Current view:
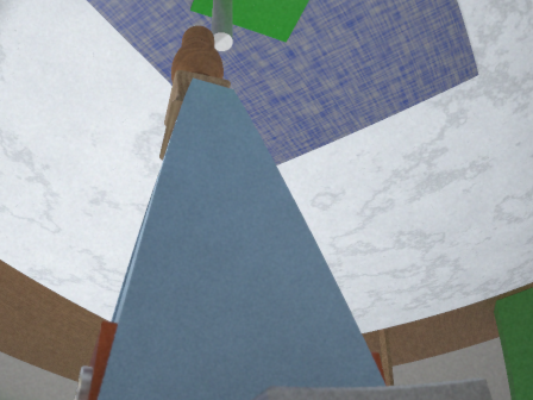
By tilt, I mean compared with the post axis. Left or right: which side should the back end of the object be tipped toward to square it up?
Left
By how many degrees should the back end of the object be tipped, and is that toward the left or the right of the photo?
2°, toward the left.
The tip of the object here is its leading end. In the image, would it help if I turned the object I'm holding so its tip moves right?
Yes
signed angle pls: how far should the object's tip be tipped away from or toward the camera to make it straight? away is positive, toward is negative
-10°
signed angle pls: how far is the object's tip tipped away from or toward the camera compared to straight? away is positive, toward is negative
+10°
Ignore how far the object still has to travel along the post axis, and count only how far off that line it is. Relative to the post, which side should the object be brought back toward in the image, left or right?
Right
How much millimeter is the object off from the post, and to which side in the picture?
12 mm to the left
